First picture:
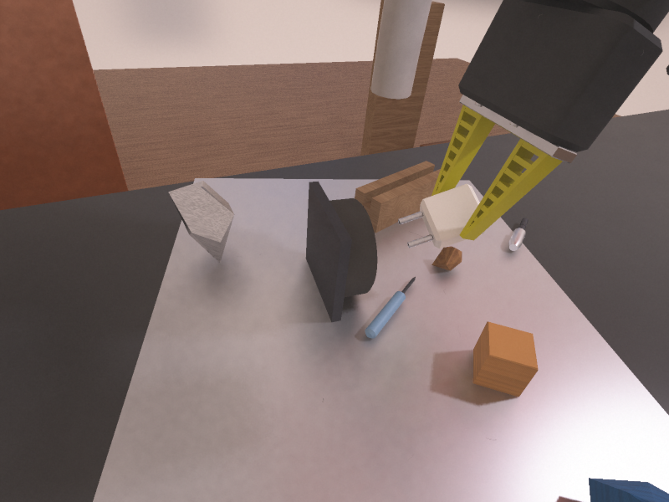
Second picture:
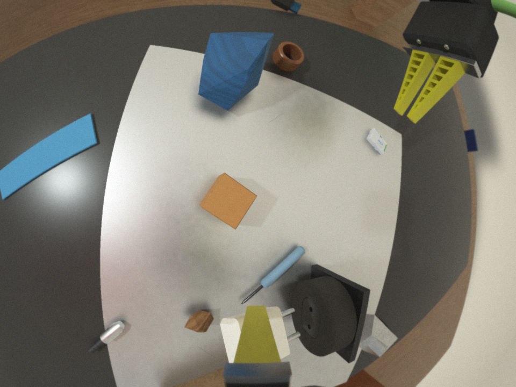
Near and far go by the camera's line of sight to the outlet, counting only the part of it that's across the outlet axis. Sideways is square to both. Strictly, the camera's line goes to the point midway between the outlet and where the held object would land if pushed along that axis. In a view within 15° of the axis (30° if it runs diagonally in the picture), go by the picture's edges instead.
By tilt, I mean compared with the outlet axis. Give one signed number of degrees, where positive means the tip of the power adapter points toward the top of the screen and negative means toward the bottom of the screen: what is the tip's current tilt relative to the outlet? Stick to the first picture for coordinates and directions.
-11.4
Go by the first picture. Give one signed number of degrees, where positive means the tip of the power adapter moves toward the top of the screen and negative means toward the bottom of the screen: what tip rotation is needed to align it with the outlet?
11.4
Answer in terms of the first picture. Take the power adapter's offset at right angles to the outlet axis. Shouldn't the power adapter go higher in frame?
No
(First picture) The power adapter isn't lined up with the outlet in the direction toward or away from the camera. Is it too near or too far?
Too near
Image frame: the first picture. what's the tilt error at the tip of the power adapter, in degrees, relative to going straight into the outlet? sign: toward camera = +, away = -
-20.3°
